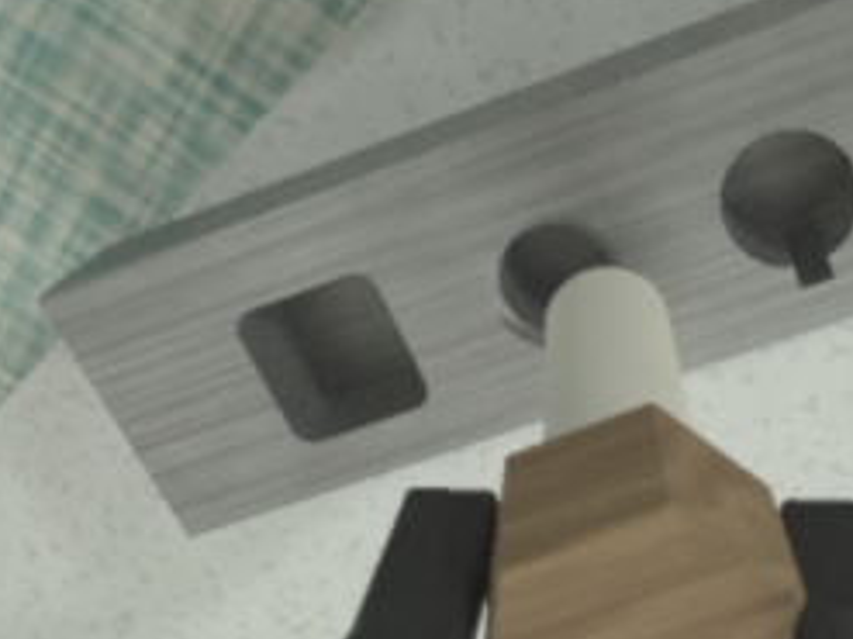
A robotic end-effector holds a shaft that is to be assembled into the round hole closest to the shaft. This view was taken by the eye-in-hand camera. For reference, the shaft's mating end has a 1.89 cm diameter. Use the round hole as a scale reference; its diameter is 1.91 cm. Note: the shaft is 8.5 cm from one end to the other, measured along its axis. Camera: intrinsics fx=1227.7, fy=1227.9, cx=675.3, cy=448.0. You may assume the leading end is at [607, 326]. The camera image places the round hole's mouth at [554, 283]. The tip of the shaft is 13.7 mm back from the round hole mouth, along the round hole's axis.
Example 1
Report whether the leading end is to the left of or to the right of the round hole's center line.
right
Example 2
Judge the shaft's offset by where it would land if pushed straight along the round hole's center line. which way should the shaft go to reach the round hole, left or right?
left
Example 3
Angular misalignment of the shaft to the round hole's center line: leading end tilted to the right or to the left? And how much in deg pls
left, 5°
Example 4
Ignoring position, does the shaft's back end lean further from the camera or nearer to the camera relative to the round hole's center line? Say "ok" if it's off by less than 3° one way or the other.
ok
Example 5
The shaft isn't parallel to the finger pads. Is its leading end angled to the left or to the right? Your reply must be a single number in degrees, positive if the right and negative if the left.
-5
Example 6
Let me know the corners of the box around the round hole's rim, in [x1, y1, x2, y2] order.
[496, 226, 613, 337]
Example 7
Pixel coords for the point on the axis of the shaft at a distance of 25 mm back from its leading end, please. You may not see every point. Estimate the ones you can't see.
[613, 392]
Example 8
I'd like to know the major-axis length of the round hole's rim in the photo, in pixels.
118 px
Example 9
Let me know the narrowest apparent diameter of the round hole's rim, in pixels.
109 px
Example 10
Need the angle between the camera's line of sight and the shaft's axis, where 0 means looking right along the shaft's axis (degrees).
21°
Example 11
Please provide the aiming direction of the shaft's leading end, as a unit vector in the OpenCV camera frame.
[-0.08, -0.45, 0.89]
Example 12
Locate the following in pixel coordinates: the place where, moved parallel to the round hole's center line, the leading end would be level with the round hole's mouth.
[611, 295]
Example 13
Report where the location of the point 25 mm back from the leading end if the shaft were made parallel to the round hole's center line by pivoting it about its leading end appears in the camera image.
[598, 394]
